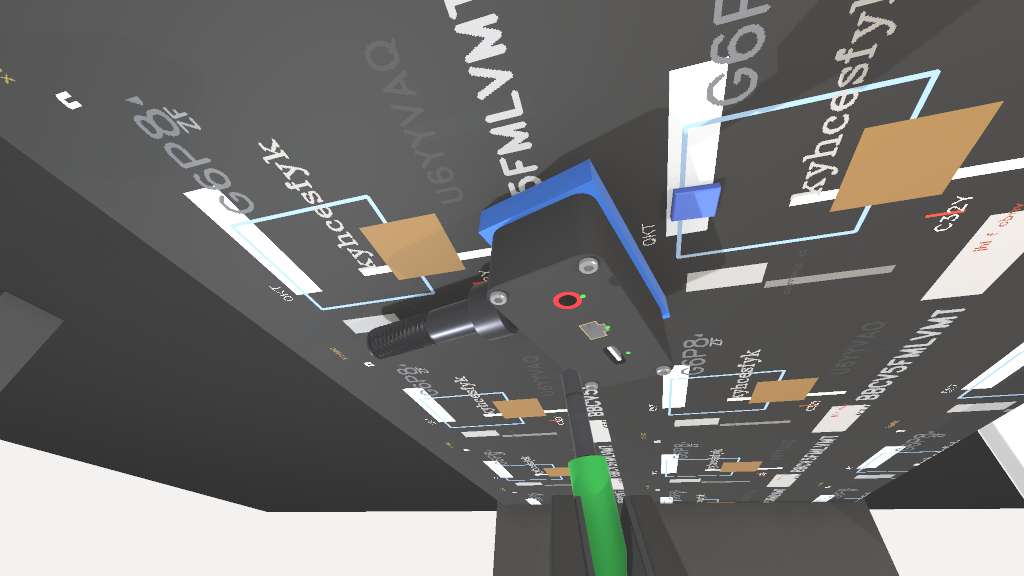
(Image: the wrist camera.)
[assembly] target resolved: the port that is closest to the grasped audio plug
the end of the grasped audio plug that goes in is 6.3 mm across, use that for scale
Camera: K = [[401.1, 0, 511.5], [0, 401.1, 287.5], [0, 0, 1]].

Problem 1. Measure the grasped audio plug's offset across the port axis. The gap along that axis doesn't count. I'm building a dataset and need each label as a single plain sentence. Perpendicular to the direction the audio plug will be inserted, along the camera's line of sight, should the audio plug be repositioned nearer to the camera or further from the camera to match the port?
It should be repositioned nearer to the camera.

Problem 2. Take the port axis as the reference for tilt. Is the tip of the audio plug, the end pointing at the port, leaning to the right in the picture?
No

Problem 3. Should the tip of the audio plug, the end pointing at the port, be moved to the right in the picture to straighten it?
Yes

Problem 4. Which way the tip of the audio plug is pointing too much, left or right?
It points too much to the left.

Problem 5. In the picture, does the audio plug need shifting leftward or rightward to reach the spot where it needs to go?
It needs shifting rightward.

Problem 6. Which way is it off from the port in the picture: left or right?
Left
